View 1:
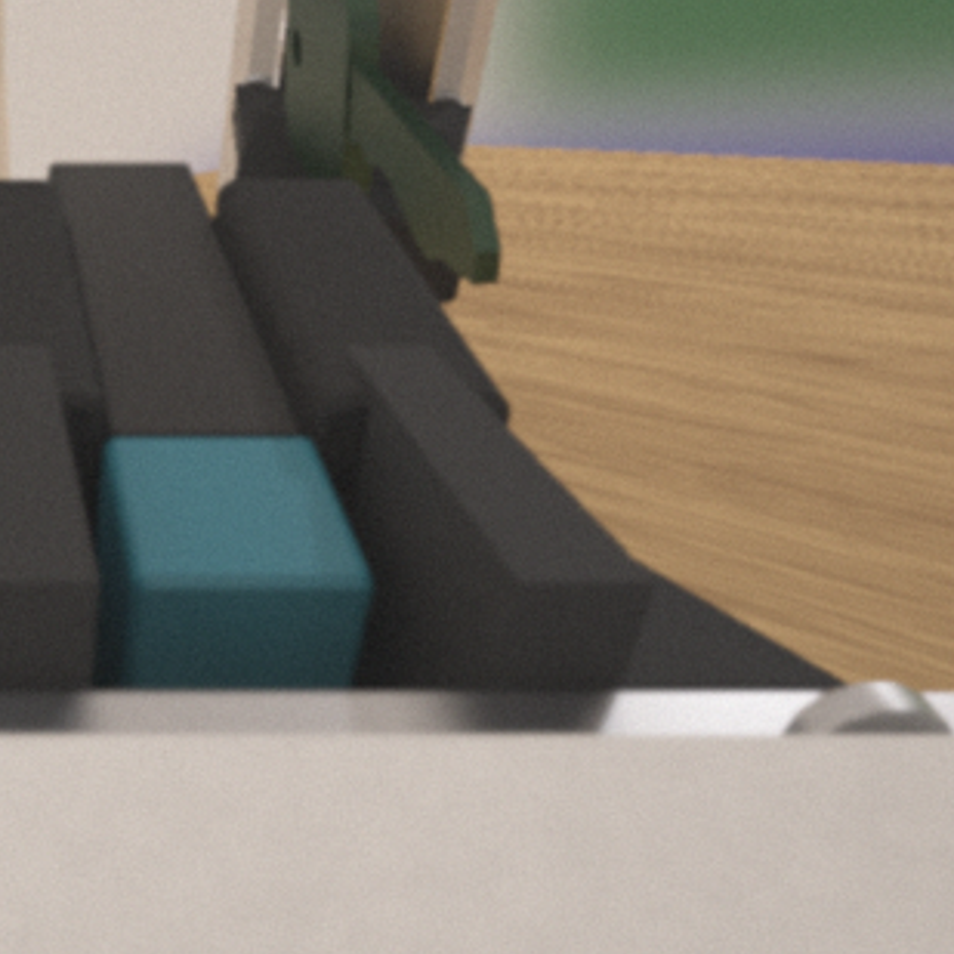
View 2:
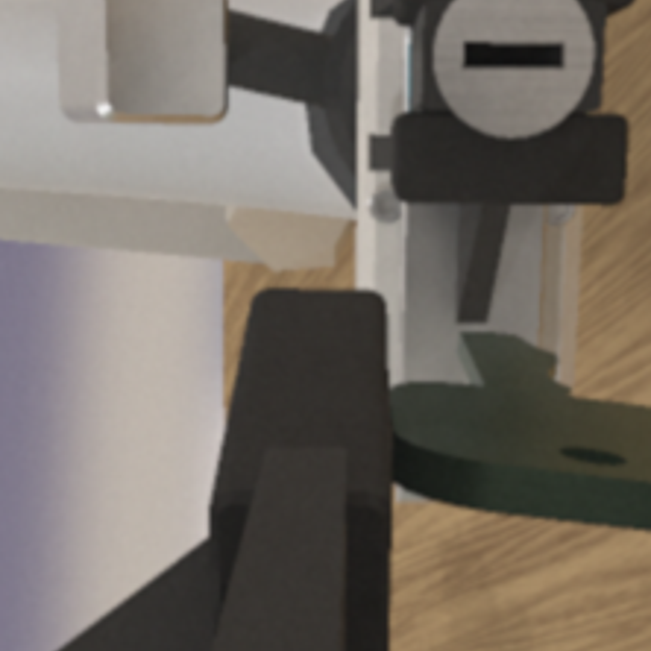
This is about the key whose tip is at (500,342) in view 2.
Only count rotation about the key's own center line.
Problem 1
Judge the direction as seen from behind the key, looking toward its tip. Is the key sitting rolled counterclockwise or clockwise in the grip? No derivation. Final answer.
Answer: Clockwise

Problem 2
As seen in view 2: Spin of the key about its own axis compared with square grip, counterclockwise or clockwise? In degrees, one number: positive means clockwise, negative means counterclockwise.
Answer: +6

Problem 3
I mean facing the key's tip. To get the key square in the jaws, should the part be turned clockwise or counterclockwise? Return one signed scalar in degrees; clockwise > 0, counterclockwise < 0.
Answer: +6
